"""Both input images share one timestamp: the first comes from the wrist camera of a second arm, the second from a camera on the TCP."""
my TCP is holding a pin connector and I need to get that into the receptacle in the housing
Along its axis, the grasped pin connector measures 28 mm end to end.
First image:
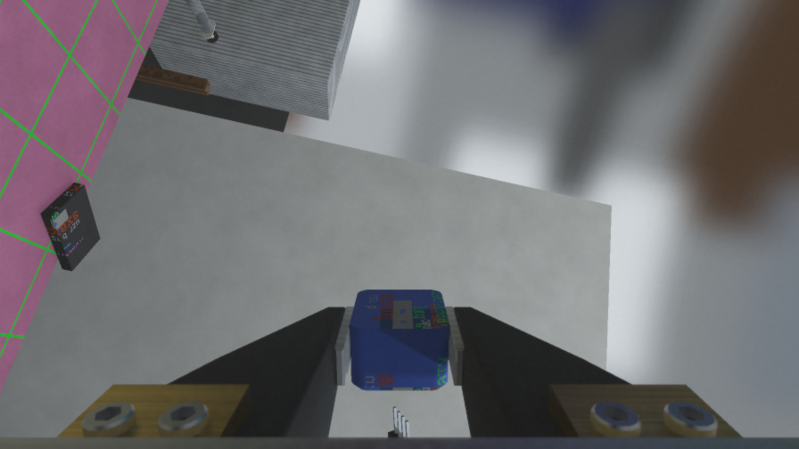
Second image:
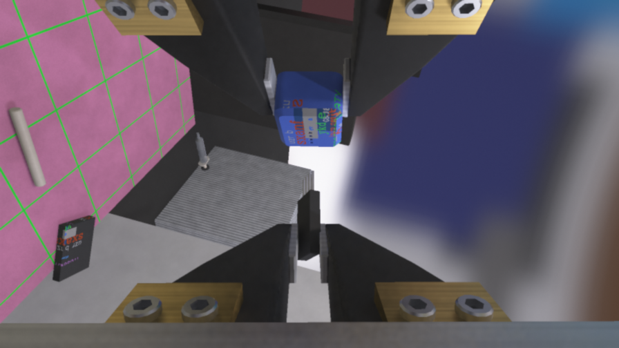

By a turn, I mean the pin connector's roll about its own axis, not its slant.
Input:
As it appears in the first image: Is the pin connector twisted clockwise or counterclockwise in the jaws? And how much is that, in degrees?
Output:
counterclockwise, 22°

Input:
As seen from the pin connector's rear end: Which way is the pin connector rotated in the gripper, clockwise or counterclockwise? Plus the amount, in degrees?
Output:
clockwise, 22°

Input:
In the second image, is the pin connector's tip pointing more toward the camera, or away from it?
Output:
away

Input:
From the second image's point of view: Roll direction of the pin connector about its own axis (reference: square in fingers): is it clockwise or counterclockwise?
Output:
clockwise
